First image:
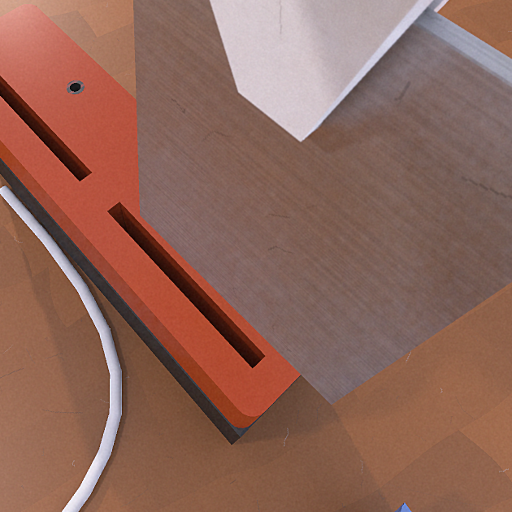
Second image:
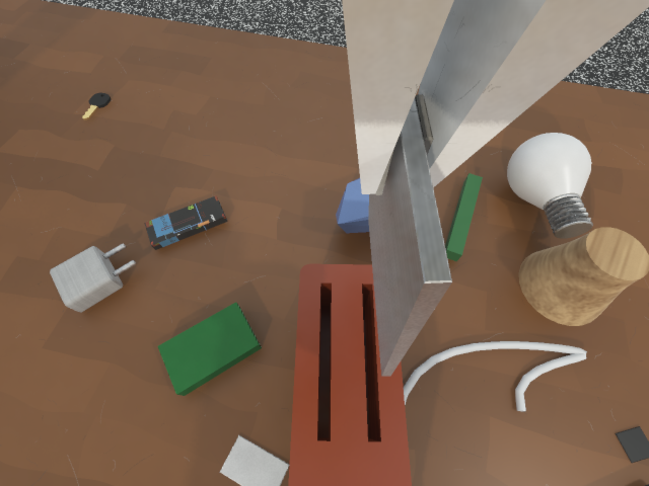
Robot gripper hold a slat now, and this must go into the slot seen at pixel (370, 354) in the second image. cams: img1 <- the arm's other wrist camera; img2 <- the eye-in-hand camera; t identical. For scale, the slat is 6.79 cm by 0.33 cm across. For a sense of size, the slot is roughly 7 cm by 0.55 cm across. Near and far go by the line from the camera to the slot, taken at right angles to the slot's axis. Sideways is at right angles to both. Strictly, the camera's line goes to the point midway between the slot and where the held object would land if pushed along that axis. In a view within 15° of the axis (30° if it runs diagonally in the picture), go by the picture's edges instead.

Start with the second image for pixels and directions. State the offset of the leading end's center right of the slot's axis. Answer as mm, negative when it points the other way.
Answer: -9.7

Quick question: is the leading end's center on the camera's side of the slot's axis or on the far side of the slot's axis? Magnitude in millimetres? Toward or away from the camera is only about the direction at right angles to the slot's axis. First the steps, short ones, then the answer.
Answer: The second image: leading end at [378, 288], slot at [370, 354]
The first image: leading end at [232, 298], slot at [181, 278]
Let g be the gap along the axis, d the offset away from the second image's camera, and s the offset to the right in the second image
s ≈ -9.7 mm
In the second image it looks 23.2 mm out along the axis: 0.22 g + 0.97 d + 0.13 s = 23.2
In the first image it looks -5.6 mm out along the axis: 0.33 g - 0.93 d - 0.16 s = -5.6
Solving: g = 30.1 mm, d = 18.4 mm
Final answer: 18.4 mm to the far side

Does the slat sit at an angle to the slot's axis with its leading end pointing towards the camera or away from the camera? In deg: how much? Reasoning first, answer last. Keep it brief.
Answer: Leading end at [378, 288]
50 mm back along its center line: [386, 227]
If it were straight, that would be at [403, 226]
The difference has a component of 7.8 px towards the camera
At about 3.0 px/mm, that's 7.8 / 3.0 = 2.6 mm
Its upper end leans asin(2.6 / 50) = 3° that way, so its leading end points away from the camera
Final answer: 3° away

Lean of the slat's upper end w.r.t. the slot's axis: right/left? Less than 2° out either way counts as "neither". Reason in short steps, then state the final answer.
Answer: Leading end at [378, 288]
50 mm back along its center line: [386, 227]
If it were straight, that would be at [403, 226]
The difference has a component of 14.7 px left
At about 3.58 px/mm, that's 14.7 / 3.58 = 4.1 mm
Its upper end leans asin(4.1 / 50) = 5° that way, so its leading end points right
Final answer: Left

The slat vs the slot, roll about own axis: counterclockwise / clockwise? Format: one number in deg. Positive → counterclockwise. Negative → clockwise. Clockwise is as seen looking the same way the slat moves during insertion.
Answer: 1

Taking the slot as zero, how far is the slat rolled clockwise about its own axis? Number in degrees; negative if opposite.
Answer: -1
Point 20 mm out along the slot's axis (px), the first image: [179, 255]
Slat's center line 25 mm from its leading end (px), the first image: [247, 255]
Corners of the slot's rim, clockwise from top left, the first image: [107, 211], [119, 201], [265, 355], [252, 368]
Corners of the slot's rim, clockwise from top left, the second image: [361, 283], [372, 283], [381, 442], [368, 441]
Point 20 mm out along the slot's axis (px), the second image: [376, 345]
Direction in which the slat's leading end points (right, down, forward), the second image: [0.09, 0.47, 0.88]
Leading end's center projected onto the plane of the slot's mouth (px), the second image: [369, 310]
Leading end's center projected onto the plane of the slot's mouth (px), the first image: [225, 328]

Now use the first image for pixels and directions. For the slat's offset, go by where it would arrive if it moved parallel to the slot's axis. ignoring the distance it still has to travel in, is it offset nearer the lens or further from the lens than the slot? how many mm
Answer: nearer the lens, 14.9 mm

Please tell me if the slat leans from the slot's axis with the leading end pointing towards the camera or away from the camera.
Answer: Towards

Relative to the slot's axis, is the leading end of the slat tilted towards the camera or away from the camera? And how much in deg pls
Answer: 4° towards
